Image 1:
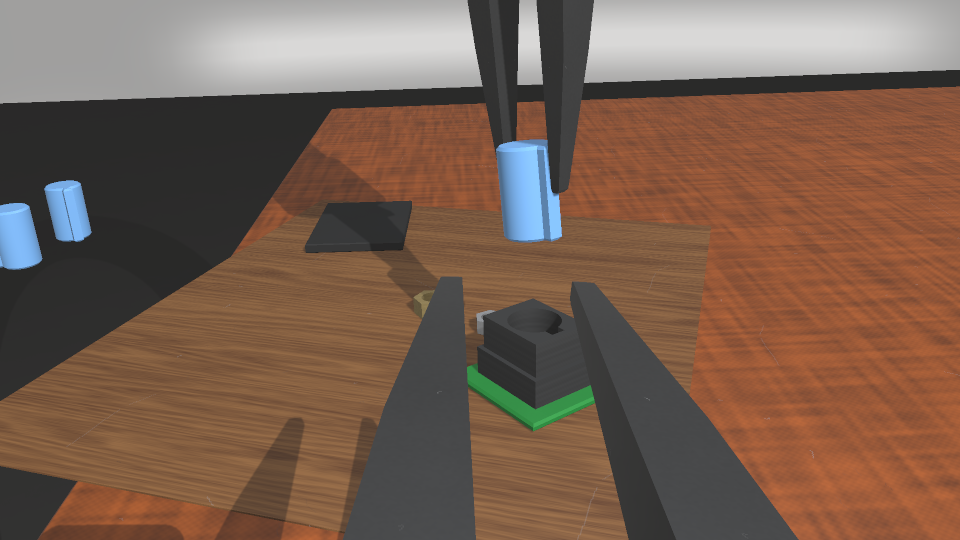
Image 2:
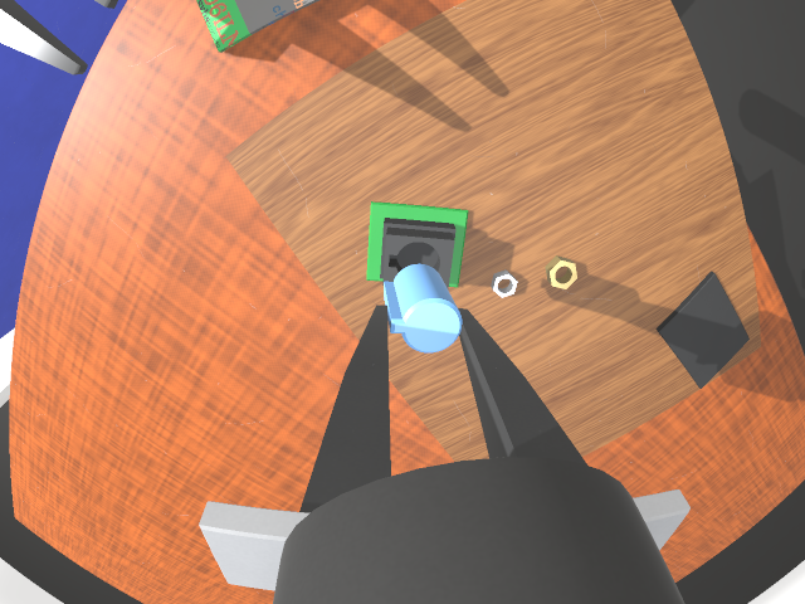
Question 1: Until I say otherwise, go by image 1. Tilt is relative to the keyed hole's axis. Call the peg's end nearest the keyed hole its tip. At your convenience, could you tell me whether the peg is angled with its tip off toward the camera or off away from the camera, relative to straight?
Toward

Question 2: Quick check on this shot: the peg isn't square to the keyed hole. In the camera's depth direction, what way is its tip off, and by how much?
Toward the camera, 5°

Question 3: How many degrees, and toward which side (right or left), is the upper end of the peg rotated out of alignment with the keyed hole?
4° to the left

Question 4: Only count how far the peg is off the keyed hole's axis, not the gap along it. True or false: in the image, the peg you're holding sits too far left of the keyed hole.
True

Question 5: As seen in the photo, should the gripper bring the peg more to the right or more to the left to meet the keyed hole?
It should bring it more to the right.

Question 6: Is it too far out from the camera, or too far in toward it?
Too far in toward the camera, 3 mm.
